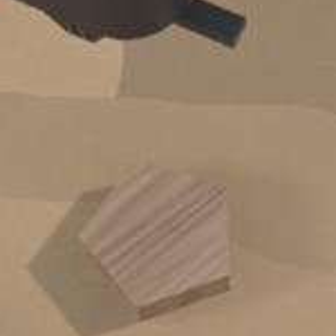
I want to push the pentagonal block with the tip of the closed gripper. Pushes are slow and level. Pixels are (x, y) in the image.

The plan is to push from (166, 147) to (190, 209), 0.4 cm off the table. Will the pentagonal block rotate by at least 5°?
Yes
